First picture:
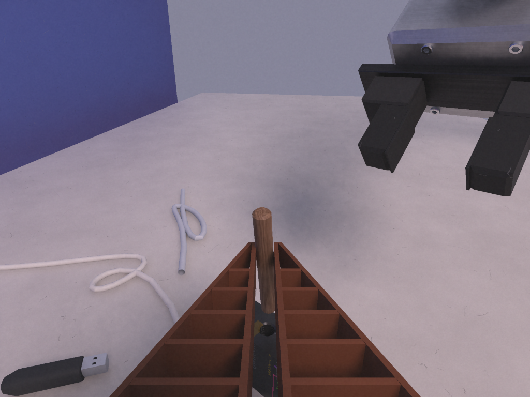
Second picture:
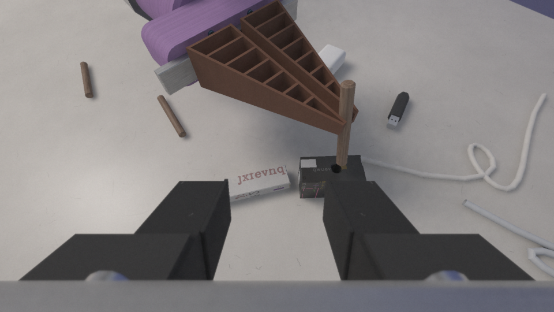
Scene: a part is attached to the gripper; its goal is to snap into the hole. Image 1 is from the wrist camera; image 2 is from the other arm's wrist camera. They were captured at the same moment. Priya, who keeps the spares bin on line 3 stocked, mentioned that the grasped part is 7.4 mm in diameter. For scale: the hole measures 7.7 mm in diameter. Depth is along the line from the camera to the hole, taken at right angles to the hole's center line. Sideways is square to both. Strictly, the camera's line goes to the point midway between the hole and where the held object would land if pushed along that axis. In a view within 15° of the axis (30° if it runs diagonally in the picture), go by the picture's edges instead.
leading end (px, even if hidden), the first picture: [268, 308]
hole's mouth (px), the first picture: [267, 329]
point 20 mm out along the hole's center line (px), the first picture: [267, 298]
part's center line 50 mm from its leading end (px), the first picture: [263, 236]
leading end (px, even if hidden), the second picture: [341, 162]
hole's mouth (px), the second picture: [336, 168]
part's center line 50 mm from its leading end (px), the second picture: [346, 104]
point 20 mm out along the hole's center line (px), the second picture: [342, 154]
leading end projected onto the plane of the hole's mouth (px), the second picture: [338, 170]
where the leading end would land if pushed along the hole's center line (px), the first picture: [268, 326]
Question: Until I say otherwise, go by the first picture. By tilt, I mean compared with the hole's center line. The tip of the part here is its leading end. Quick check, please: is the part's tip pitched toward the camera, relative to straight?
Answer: No
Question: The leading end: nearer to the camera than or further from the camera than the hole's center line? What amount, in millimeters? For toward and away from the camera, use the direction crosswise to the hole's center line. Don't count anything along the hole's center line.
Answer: further, 2 mm
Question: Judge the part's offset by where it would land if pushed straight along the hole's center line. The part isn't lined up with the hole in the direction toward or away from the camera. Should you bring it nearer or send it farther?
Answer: Nearer
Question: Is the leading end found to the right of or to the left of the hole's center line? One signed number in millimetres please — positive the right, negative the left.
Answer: +1
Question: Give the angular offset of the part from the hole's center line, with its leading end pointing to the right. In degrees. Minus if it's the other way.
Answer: +3
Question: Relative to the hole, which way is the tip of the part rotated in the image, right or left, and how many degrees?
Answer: Right, 3 degrees
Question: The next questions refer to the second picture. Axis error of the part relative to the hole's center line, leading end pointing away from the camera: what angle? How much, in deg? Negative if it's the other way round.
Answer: -7
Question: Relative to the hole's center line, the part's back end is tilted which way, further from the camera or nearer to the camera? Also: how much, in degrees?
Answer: further, 7°
